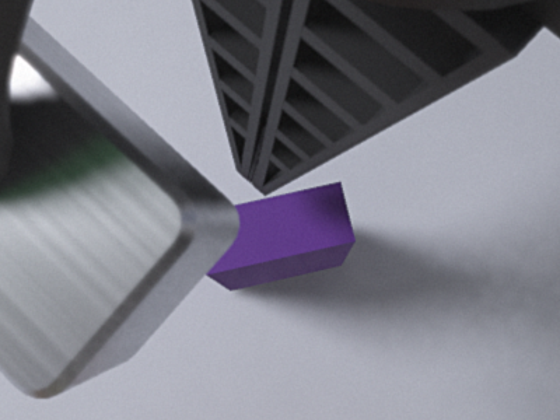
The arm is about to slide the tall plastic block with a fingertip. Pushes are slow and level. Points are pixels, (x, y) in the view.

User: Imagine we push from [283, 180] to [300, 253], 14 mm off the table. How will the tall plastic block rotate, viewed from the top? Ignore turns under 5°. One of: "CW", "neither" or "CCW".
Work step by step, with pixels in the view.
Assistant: In the view, it goes mostly down.
The center of mass is at [278, 243]. Projected to the push's height, it's at [279, 251].
The push's line passes right of the center of mass.
Pushing down, right of the center of mass, turns it clockwise.
Answer: CW
